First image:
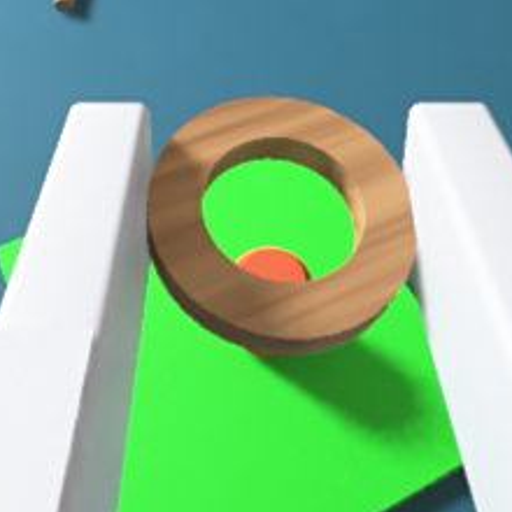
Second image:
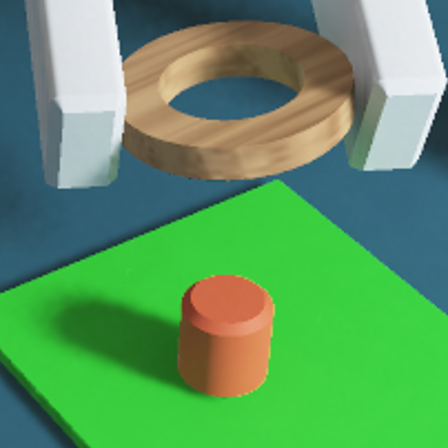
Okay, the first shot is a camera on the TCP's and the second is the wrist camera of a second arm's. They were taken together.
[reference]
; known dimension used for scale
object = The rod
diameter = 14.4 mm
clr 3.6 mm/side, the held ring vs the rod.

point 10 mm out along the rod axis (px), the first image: (273, 249)
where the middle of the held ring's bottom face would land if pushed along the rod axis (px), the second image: (221, 264)
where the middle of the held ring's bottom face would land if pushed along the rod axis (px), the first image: (270, 325)
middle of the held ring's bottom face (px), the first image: (277, 226)
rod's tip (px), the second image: (228, 298)
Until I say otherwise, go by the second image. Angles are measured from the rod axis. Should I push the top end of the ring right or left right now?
Right
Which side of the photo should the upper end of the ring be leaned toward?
The right.
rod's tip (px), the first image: (271, 280)
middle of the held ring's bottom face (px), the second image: (233, 113)
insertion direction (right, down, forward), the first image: [0.00, 0.69, 0.72]
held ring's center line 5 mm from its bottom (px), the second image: (231, 85)
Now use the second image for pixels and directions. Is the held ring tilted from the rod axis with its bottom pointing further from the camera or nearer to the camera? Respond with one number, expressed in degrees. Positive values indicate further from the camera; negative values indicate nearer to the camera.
-2
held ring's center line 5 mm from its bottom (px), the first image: (283, 207)
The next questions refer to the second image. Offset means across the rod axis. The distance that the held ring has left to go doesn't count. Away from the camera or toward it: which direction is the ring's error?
Away from the camera.
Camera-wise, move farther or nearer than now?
Nearer
